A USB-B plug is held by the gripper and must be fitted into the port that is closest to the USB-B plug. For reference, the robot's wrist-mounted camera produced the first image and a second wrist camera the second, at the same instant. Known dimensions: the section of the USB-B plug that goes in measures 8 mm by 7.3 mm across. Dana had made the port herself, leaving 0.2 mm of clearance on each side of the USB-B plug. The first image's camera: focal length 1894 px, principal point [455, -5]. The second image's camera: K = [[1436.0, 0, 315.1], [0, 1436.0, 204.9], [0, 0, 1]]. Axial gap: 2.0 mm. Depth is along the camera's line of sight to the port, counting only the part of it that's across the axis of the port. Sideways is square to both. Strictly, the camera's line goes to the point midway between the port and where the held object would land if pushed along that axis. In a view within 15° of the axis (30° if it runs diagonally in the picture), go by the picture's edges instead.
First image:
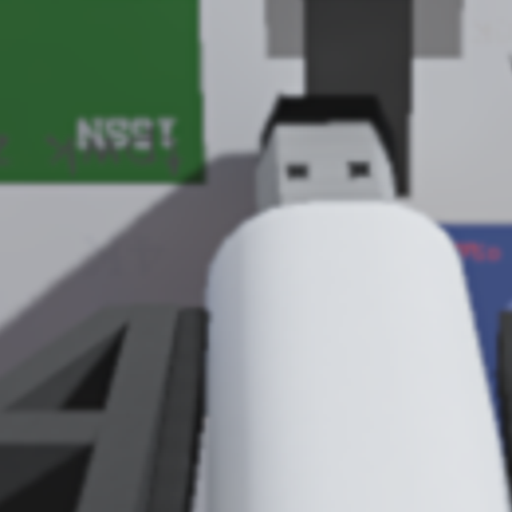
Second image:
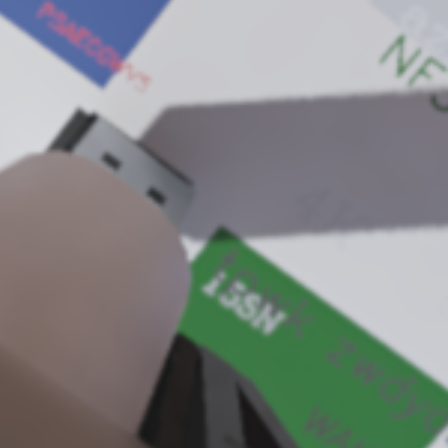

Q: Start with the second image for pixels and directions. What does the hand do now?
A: Tilt the USB-B plug's tail end 4.4° right, pivoting on its tip. Shift the USB-B plug 0.6 mm away from the camera. Then push it straight in.
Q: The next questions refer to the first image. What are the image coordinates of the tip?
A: [322, 176]
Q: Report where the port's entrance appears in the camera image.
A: [327, 149]
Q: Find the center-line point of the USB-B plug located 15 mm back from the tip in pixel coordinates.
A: [337, 317]
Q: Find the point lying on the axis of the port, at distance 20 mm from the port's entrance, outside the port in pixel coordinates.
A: [319, 343]
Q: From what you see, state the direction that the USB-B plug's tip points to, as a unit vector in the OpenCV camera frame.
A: [-0.12, -0.42, 0.90]
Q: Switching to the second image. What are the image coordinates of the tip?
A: [116, 193]
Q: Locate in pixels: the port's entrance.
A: [111, 189]
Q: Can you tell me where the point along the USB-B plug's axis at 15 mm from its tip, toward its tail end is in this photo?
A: [66, 273]
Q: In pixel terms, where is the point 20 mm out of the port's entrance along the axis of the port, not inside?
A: [65, 312]
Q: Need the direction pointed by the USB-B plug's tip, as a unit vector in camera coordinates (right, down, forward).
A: [0.06, -0.31, 0.95]
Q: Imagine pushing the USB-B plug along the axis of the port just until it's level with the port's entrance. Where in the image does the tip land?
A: [120, 183]
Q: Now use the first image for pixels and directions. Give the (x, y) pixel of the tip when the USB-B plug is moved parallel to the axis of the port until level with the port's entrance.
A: [323, 159]
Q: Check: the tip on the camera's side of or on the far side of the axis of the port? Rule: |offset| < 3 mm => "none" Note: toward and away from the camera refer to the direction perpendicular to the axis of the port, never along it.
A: none
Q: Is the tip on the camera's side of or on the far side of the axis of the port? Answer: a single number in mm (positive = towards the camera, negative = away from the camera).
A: -0.8
